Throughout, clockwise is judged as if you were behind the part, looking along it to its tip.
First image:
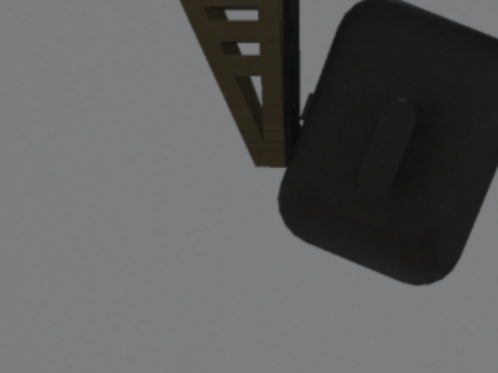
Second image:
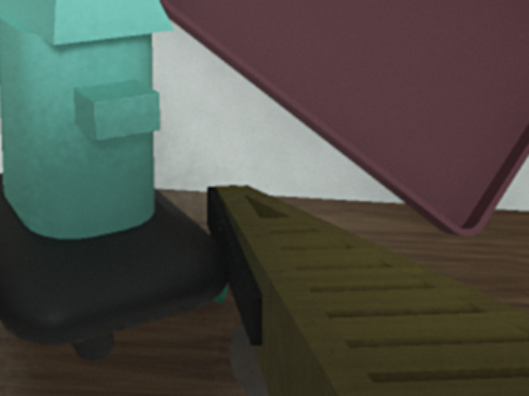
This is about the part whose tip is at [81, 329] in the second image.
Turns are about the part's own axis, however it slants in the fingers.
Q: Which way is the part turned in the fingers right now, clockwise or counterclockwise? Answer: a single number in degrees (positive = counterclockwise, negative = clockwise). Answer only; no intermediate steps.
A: +21
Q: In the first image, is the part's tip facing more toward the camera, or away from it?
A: toward
